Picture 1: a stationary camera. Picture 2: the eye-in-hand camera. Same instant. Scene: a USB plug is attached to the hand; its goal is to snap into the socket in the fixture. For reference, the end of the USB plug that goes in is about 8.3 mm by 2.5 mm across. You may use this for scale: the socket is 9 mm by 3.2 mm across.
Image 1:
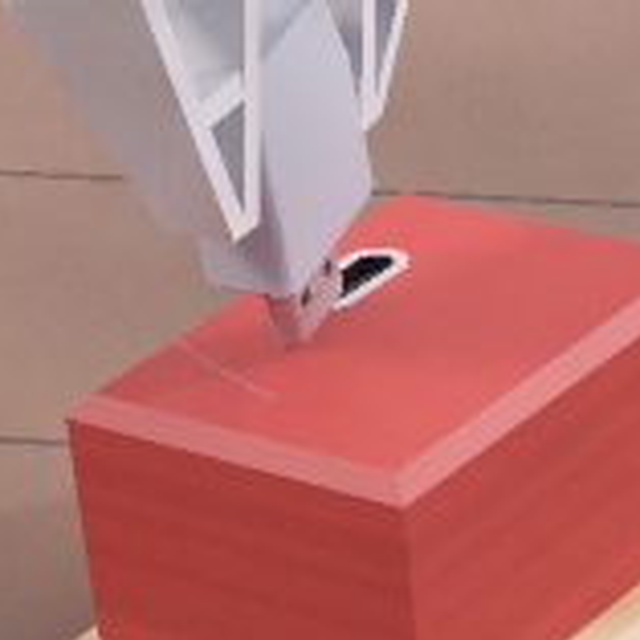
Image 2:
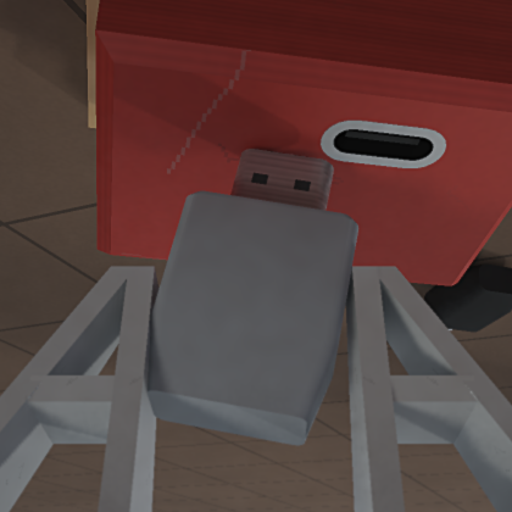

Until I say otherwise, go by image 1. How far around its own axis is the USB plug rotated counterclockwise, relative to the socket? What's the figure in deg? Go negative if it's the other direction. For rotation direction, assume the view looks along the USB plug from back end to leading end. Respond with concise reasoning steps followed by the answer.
Across its leading end, its midline runs from (294, 315) to (325, 319)
Matched to the socket, that would run from (296, 313) to (323, 321)
So it's rolled about 10° counterclockwise
So: 10

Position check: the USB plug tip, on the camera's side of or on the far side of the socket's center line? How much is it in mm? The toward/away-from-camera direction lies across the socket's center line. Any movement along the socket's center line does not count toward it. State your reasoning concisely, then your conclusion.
Image 1: leading end at (309, 317), socket at (350, 279)
Image 2: leading end at (287, 161), socket at (383, 144)
Let g be the gap along the axis, d the offset away from image 1's camera, and s the offset to the right in image 1
s ≈ -3.3 mm
In image 1 it looks -2.4 mm out along the axis: 0.91 g + 0.42 d = -2.4
In image 2 it looks -8.4 mm across the axis (right is positive): 0.94 d + 0.33 s = -8.4
Solving: g = 1.0 mm, d = -7.8 mm
So: Camera's side, 7.8 mm

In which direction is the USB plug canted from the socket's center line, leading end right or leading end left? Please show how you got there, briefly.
Leading end at (309, 317)
10 mm back along its center line: (285, 204)
If it were straight, that would be at (295, 190)
The difference has a component of 11.4 px left
At about 14.02 px/mm, that's 11.4 / 14.02 = 0.8 mm
Its back end leans asin(0.8 / 10) = 5° that way, so its leading end points right
So: Right

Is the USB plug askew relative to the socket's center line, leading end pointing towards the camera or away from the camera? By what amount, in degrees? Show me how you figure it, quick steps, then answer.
If it were straight, the USB plug would be seen about 65° from end-on
It's seen about 55° from end-on
Its back end leans 65 - 55 = 10° towards the camera, so its leading end points away from the camera
So: Away, 10 degrees

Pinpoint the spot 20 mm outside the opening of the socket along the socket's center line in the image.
(323, 23)

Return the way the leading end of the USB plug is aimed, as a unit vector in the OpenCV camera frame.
[0.16, 0.69, 0.70]

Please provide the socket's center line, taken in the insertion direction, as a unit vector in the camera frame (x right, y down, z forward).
[0.10, 0.82, 0.56]

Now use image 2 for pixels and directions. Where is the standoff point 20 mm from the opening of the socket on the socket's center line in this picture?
(402, 348)

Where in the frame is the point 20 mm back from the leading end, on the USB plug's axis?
(240, 363)

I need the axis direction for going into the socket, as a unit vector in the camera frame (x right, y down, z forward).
[0.00, -0.87, 0.49]

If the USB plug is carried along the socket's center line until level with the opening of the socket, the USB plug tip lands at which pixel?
(287, 153)

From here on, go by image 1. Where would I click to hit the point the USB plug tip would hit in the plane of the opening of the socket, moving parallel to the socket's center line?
(311, 328)
